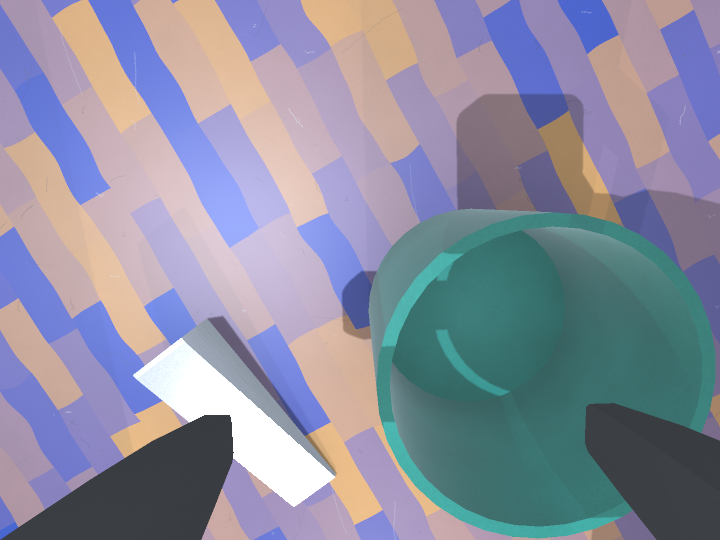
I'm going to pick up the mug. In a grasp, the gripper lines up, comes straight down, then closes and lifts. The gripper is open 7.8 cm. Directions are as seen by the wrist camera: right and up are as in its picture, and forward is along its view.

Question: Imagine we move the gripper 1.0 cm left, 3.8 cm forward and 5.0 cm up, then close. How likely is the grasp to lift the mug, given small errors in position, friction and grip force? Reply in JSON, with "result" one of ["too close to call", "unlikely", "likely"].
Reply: {"result": "unlikely"}

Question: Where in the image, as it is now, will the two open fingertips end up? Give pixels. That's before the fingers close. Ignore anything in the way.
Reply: [232, 224] and [492, 217]

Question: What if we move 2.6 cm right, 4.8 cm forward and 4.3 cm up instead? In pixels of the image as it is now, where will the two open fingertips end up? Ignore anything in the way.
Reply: [352, 250] and [596, 243]

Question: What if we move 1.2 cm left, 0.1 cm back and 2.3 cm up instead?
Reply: [176, 331] and [532, 321]
